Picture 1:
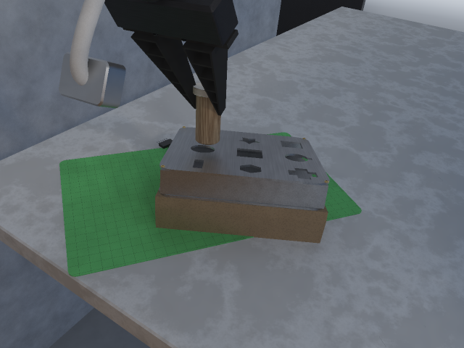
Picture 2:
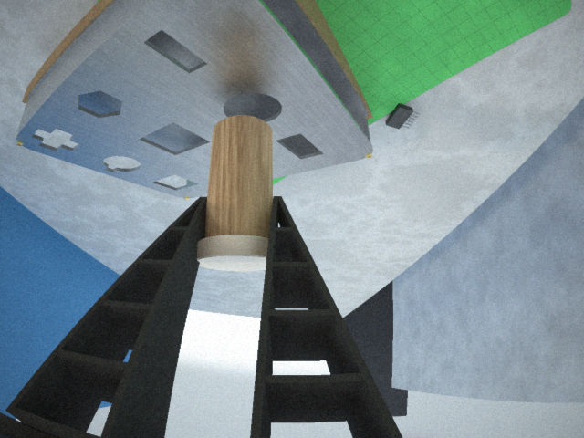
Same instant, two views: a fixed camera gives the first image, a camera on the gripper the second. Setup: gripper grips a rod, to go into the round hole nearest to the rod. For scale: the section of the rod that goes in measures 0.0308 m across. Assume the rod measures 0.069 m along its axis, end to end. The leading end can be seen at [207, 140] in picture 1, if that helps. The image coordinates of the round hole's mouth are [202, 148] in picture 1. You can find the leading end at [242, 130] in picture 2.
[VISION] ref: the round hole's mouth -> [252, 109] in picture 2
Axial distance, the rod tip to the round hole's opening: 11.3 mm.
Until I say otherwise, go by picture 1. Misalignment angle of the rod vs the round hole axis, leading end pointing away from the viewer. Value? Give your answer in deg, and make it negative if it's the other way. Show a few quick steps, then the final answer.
If it were straight, the rod would be seen about 73° from end-on
It's seen about 68° from end-on
Its rear end leans 73 - 68 = 5° toward the viewer, so its leading end points away from the viewer
Final answer: 5

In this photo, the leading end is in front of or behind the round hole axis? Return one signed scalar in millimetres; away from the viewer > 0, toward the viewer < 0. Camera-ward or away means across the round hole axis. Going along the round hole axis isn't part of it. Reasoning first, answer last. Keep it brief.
Picture 1: leading end at [207, 140], round hole at [202, 148]
Picture 2: leading end at [242, 130], round hole at [252, 109]
Let g be the gap along the axis, d the offset away from picture 1's camera, and s the offset to the right in picture 1
s ≈ 5.1 mm
In picture 1 it looks 10.3 mm out along the axis: 0.95 g + 0.31 d = 10.3
In picture 2 it looks -5.0 mm across the axis (right is positive): 0.62 d - 0.79 s = -5.0
Solving: g = 11.4 mm, d = -1.6 mm
Final answer: -1.6

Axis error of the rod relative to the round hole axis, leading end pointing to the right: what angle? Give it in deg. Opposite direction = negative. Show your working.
Leading end at [207, 140]
50 mm back along its center line: [208, 102]
If it were straight, that would be at [210, 101]
The difference has a component of 1.4 px to the left
At about 0.83 px/mm, that's 1.4 / 0.83 = 1.7 mm
Its rear end leans asin(1.7 / 50) = 2° that way, so its leading end points to the right
Final answer: 2

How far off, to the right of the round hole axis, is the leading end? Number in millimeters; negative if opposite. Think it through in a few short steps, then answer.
Leading end at [207, 140], round hole at [202, 148]
Gap along the axis ≈ 11.3 mm
Pushed straight in, it lands at [206, 149]
Its miss has a component of 4.0 px to the right
Scale that way ≈ 0.79 px/mm
Offset = 4.0 / 0.79 = 5.1 mm
Final answer: 5.1
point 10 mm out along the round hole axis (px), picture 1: [203, 141]
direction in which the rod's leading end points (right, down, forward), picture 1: [-0.06, 0.89, 0.44]
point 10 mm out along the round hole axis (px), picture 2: [252, 125]
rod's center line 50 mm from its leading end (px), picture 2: [239, 222]
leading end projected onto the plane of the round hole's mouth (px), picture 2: [243, 111]
